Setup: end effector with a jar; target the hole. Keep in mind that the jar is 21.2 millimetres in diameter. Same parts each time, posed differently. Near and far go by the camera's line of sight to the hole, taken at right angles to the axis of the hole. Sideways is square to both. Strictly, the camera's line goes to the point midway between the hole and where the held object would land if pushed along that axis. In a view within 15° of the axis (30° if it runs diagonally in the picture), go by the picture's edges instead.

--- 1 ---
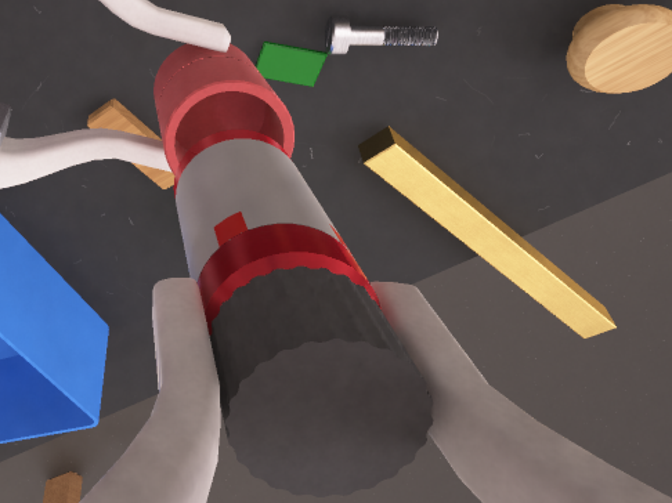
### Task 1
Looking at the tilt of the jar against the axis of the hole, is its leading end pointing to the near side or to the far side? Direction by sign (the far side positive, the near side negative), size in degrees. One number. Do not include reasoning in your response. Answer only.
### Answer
0
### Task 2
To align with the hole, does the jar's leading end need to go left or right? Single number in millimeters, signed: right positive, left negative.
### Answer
2
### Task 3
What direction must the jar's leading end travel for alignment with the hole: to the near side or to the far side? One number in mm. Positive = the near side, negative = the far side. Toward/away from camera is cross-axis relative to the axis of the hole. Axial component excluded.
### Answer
-2
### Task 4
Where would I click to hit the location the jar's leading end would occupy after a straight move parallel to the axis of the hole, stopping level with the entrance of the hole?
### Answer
(215, 137)
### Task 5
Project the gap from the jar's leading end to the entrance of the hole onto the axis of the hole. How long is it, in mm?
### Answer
20 mm

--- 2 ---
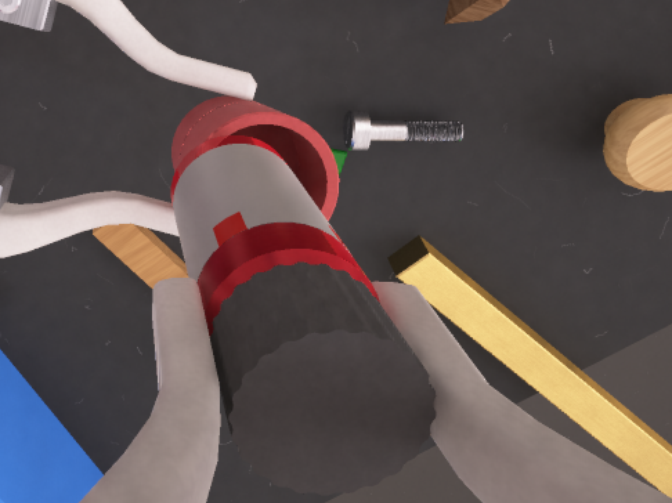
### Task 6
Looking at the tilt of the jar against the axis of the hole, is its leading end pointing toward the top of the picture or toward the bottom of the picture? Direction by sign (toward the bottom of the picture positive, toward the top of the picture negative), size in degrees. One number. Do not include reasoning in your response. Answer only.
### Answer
-12
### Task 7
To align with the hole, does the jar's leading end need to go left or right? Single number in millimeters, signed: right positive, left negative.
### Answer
7
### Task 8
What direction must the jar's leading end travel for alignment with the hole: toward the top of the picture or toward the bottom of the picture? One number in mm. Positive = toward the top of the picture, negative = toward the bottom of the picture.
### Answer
0
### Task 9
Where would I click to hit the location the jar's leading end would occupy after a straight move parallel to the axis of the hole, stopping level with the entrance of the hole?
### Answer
(226, 184)
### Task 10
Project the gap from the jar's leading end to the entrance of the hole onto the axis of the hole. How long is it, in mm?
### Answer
2 mm

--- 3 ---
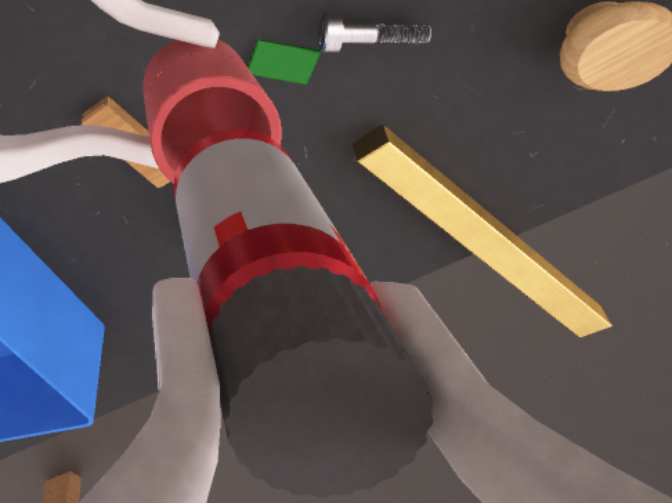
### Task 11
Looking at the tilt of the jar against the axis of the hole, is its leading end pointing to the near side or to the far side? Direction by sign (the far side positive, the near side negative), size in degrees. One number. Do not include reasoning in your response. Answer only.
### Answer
0
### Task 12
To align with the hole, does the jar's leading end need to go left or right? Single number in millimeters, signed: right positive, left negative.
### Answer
0
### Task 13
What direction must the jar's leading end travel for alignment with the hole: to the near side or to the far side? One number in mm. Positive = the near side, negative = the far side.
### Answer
0
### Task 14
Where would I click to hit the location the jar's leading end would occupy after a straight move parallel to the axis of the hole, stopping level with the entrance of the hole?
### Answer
(215, 138)
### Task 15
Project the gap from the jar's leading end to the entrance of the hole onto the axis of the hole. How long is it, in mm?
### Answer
19 mm
